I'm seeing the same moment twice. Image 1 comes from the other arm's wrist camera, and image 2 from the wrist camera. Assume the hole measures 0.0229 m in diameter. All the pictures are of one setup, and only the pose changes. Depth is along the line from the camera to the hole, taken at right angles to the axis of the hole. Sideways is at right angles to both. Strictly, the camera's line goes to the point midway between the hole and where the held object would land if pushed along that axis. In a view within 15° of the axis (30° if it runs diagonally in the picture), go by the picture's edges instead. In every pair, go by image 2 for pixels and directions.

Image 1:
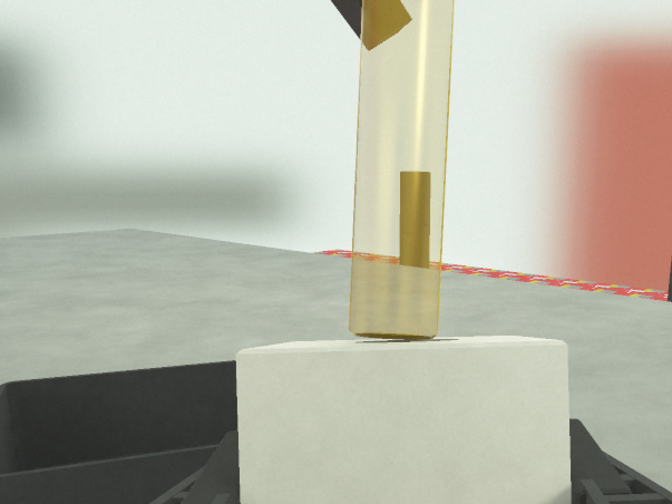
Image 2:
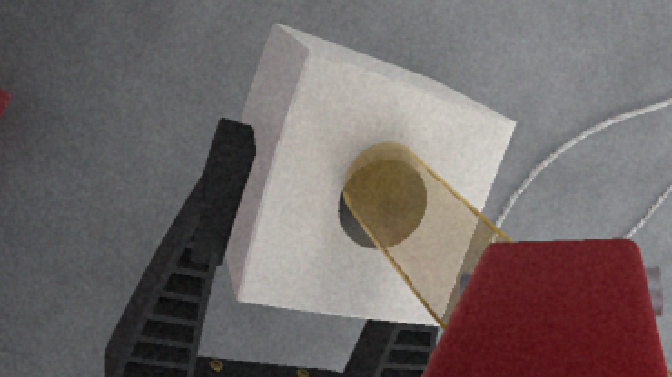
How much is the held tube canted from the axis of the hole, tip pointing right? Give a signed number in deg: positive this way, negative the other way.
-2

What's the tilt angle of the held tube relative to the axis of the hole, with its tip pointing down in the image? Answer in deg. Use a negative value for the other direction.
-5
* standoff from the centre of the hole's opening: 0.10 cm

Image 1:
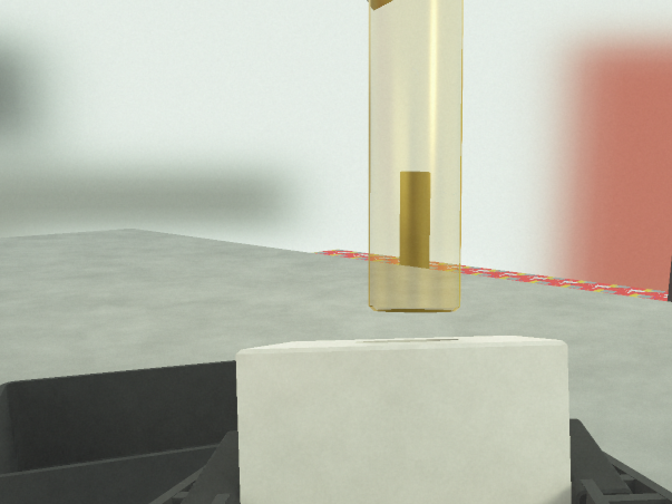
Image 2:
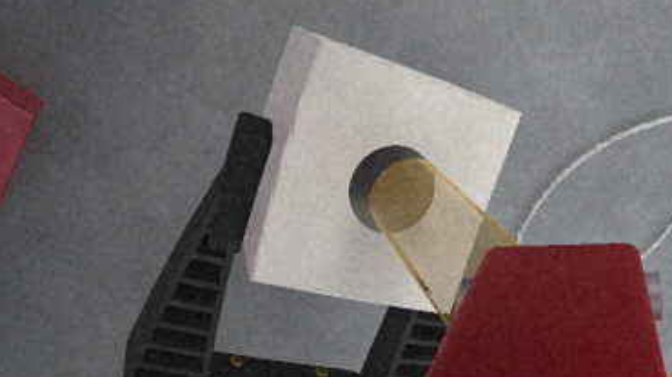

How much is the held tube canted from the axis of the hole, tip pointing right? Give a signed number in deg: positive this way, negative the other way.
0

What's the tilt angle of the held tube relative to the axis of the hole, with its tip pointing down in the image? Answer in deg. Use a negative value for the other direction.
-4
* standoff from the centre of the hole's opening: 0.65 cm

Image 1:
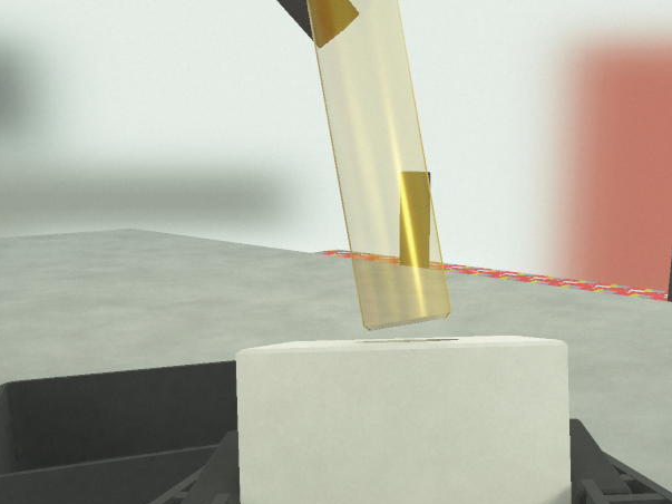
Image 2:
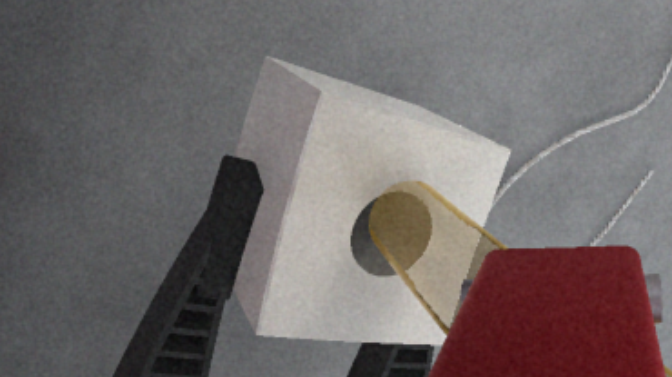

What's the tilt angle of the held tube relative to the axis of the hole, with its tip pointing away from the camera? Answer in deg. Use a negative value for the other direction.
7
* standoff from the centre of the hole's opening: 0.36 cm
